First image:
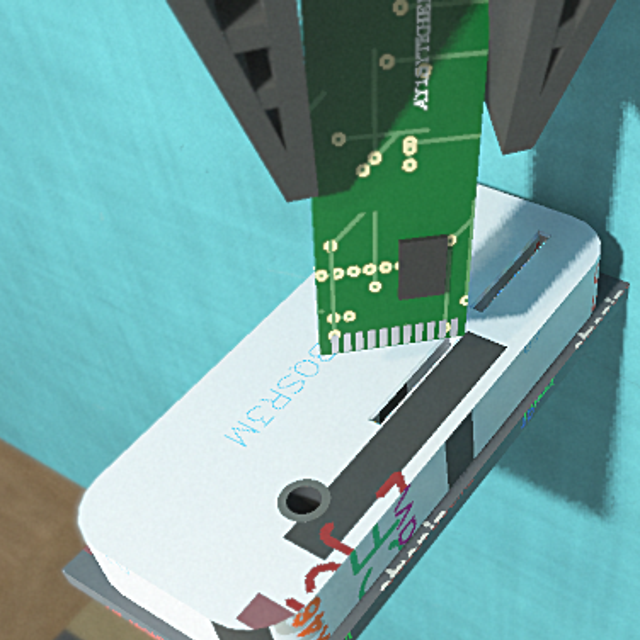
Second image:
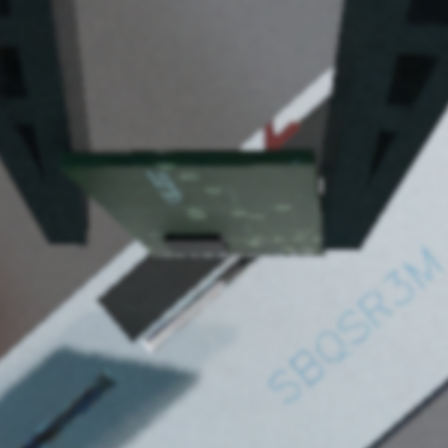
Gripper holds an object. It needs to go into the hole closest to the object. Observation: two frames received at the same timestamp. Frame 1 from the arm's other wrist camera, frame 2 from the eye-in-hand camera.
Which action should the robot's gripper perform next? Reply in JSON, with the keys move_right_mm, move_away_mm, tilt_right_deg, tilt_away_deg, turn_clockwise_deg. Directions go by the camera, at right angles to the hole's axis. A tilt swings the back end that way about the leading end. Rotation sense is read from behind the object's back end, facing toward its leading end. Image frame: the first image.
{"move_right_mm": 3.4, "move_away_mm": 4.0, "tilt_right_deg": -6, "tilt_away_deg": -4, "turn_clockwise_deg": -41}
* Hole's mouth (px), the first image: (416, 375)
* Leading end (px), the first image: (392, 343)
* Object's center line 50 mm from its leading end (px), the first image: (396, 39)
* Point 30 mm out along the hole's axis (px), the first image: (401, 239)
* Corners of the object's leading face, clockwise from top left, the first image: (319, 350), (462, 330), (464, 336), (320, 356)
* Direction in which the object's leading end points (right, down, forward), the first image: [-0.02, 0.66, 0.75]
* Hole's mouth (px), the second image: (210, 290)
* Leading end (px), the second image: (239, 251)
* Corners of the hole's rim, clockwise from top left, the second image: (144, 339), (269, 230), (277, 240), (152, 349)
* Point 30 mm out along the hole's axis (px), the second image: (212, 250)
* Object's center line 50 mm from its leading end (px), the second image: (197, 177)
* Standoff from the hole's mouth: 12.3 mm
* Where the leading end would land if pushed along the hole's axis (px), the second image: (237, 267)
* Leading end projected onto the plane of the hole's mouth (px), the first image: (399, 394)

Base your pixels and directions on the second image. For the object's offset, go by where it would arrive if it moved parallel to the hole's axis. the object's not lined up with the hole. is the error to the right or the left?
to the right
